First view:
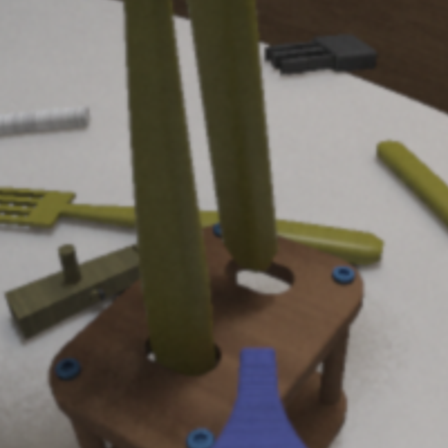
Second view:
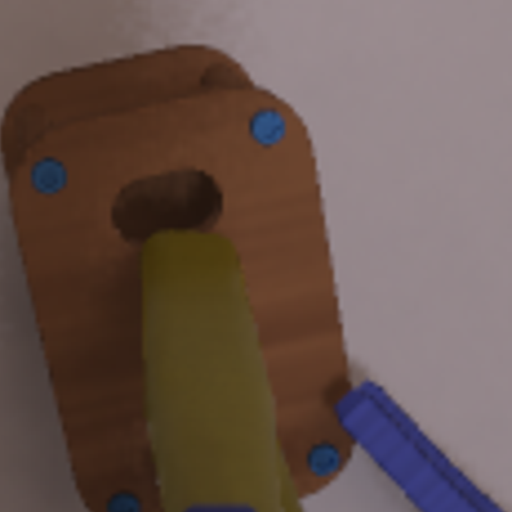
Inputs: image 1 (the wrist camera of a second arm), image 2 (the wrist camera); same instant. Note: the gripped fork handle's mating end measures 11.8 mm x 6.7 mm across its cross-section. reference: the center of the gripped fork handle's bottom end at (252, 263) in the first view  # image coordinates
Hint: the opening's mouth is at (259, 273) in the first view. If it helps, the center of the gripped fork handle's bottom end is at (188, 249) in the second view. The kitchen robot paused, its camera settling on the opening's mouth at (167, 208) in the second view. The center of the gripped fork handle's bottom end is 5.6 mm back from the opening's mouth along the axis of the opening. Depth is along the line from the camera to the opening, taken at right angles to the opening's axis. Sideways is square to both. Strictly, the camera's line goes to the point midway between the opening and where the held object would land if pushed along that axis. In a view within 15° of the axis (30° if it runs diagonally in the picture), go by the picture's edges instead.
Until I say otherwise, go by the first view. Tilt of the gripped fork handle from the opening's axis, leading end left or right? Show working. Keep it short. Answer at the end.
Leading end at (252, 263)
30 mm back along its center line: (233, 107)
If it were straight, that would be at (250, 112)
The difference has a component of 17.7 px left
At about 6.48 px/mm, that's 17.7 / 6.48 = 2.7 mm
Its tail end leans asin(2.7 / 30) = 5° that way, so its leading end points right
Answer: Right
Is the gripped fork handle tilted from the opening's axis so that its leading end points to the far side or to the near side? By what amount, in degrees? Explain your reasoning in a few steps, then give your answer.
Leading end at (252, 263)
30 mm back along its center line: (233, 107)
If it were straight, that would be at (250, 112)
The difference has a component of 6.1 px to the far side
At about 2.69 px/mm, that's 6.1 / 2.69 = 2.3 mm
Its tail end leans asin(2.3 / 30) = 4° that way, so its leading end points to the near side
Answer: 4° to the near side
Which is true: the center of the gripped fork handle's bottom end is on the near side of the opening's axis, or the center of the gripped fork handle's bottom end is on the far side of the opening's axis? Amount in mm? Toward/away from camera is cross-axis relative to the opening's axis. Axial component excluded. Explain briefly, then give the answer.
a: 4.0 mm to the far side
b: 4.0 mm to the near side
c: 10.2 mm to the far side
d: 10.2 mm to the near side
The first view: leading end at (252, 263), opening at (259, 273)
The second view: leading end at (188, 249), opening at (167, 208)
Let g be the gap along the axis, d the offset away from the first view's camera, and s the offset to the right in the first view
s ≈ -1.3 mm
In the first view it looks 1.9 mm out along the axis: 0.77 g + 0.63 d = 1.9
In the second view it looks 5.6 mm out along the axis: 0.28 g - 0.93 d - 0.25 s = 5.6
Solving: g = 5.7 mm, d = -4.0 mm
Answer: b
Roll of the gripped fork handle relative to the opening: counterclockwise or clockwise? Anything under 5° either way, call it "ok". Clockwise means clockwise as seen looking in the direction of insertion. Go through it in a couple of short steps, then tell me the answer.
Across its leading end, its midline runs from (243, 268) to (260, 258)
Matched to the opening, that would run from (246, 269) to (258, 257)
So it's rolled about 16° clockwise
Answer: Clockwise
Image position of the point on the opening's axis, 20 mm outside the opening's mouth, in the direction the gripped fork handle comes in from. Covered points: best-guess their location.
(259, 183)
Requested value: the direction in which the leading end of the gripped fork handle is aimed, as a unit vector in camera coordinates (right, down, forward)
[0.08, 0.71, 0.70]
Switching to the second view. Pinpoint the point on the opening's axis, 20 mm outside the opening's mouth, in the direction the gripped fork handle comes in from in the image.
(192, 252)
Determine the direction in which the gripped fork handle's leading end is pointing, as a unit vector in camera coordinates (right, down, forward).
[-0.07, -0.38, 0.92]
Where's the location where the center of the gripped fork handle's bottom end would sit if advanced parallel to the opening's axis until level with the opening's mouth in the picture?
(181, 237)
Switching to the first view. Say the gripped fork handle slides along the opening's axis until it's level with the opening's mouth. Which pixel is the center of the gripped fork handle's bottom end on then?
(252, 286)
